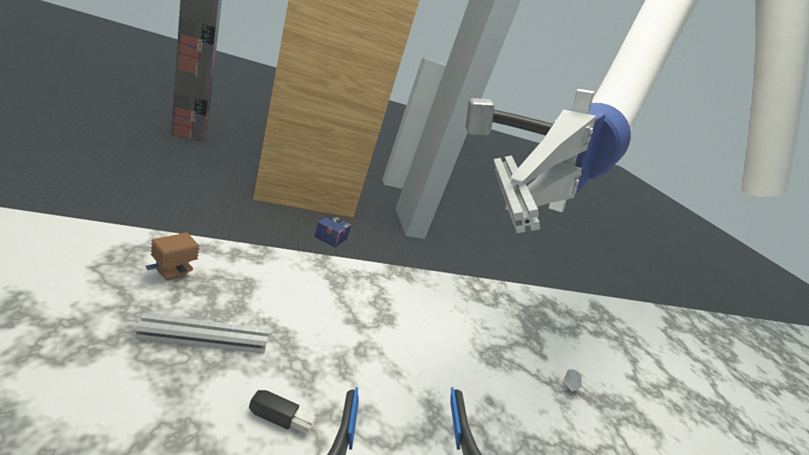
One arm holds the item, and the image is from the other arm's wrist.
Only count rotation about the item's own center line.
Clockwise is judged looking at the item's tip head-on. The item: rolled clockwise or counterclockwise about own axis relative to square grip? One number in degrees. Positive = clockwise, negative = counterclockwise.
-17
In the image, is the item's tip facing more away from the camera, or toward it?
Toward
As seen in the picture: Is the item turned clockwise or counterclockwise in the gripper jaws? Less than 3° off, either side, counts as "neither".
Counterclockwise
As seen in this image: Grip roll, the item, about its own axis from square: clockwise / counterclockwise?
Counterclockwise
